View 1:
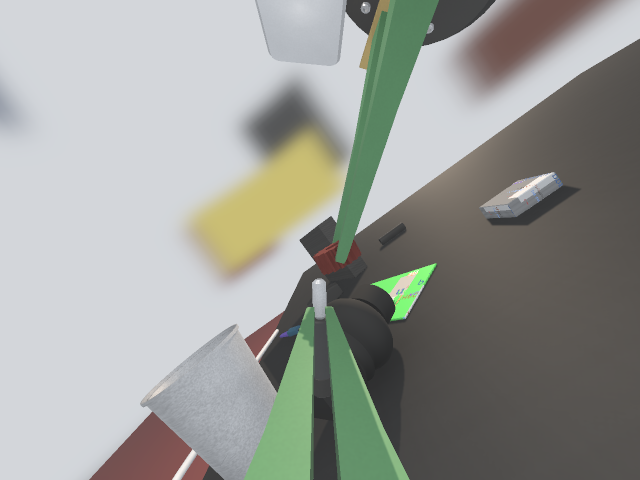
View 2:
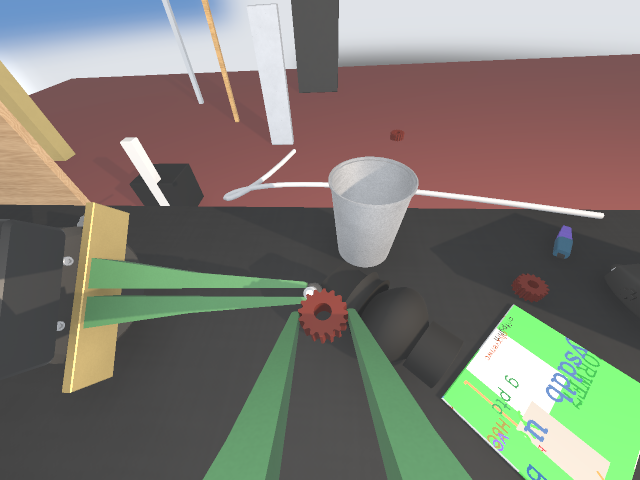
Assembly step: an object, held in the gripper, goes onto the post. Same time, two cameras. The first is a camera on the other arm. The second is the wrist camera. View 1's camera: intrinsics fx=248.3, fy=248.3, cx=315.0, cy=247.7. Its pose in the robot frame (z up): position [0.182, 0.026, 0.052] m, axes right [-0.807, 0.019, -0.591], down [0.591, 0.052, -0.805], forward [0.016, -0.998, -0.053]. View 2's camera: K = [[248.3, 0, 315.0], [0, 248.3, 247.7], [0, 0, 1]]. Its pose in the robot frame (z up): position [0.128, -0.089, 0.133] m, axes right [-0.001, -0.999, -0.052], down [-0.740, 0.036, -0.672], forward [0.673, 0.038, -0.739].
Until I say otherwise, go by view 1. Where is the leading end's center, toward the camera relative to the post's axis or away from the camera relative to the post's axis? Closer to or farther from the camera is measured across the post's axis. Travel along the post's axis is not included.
Away
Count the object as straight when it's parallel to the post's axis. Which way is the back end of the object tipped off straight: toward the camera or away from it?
The back end is tipped toward the camera.
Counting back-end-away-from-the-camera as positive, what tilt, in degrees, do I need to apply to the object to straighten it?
5 degrees
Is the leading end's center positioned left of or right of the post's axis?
Right
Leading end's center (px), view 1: (341, 263)
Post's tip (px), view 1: (318, 279)
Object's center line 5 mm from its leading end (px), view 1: (336, 254)
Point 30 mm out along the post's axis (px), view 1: (316, 210)
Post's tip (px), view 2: (309, 293)
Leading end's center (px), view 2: (324, 319)
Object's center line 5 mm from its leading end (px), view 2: (323, 315)
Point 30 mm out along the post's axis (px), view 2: (303, 297)
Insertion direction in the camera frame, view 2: [0.04, 0.14, 0.99]
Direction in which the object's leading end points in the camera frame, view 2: [0.09, 0.58, 0.81]
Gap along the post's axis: 5.8 mm
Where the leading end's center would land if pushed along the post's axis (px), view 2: (324, 317)
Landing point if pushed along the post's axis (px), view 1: (342, 275)
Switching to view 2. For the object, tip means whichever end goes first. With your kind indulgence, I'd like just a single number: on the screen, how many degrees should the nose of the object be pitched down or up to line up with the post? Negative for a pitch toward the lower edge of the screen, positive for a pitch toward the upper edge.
+27°
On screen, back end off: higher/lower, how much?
Higher, 27°
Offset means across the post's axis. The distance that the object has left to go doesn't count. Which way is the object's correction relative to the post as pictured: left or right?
Left
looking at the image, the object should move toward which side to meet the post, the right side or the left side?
the left side
